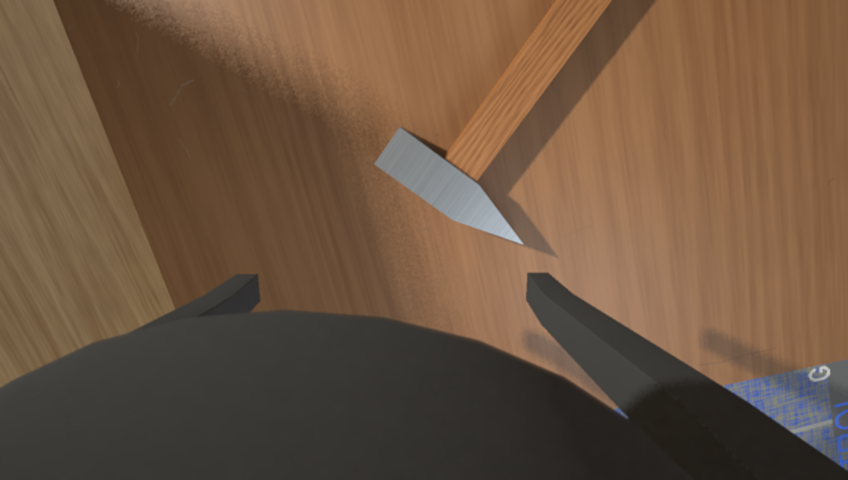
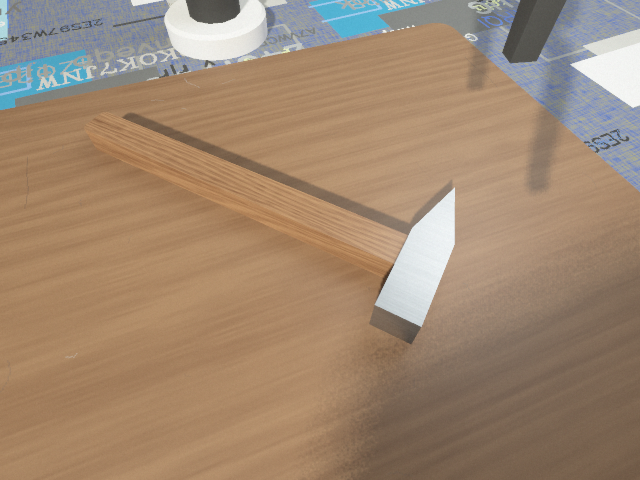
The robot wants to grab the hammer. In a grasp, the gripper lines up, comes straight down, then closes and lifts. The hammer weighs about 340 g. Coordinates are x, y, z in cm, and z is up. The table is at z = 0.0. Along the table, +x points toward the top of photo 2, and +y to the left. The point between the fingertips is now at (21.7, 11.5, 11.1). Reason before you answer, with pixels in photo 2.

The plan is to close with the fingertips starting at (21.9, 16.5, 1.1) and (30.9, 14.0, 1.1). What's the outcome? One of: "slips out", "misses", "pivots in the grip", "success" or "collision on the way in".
Open fingertips: (377, 296) and (404, 168)
Their height above the table: 1.1 cm
Way in: a finger hits the hammer at (388, 302).
Answer: collision on the way in
